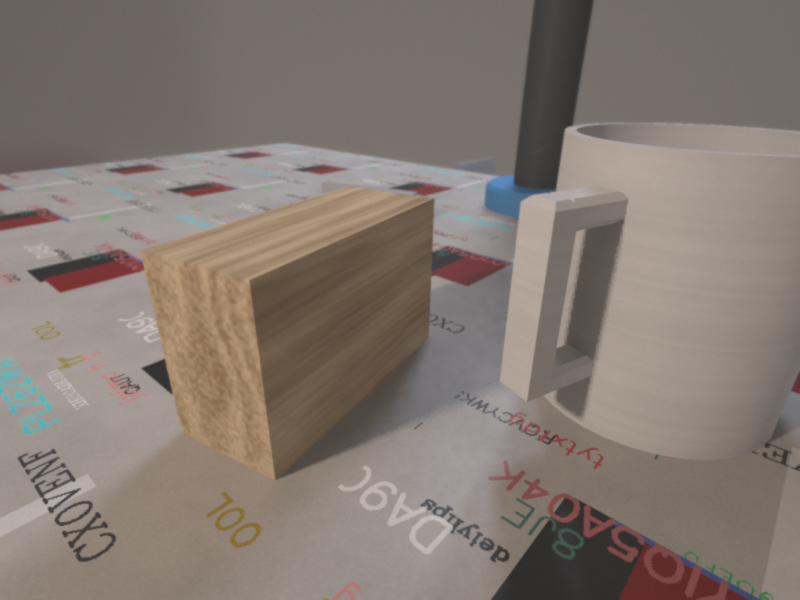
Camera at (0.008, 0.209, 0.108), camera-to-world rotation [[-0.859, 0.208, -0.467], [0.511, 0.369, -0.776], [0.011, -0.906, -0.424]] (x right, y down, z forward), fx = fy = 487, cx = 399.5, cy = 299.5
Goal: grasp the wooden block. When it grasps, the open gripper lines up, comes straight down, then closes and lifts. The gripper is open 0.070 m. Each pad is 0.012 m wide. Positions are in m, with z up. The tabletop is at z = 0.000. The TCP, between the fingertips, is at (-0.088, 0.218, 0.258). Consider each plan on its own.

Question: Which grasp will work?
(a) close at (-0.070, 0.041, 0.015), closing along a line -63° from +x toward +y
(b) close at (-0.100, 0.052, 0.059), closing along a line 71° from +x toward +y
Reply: (a)

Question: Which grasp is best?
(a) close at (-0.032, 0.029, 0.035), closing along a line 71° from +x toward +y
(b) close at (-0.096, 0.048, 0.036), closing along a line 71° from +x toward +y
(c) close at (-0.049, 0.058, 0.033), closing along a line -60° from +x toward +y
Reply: (c)

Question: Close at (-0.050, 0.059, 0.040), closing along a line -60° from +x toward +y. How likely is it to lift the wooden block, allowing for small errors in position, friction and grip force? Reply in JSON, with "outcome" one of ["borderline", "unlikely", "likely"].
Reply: {"outcome": "likely"}

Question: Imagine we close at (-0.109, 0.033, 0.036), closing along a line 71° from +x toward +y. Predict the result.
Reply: A finger catches its edge, and pushes it aside.

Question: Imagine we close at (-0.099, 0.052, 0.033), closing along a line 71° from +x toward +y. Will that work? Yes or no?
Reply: No

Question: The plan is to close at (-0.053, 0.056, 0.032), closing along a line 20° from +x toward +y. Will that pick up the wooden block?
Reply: No
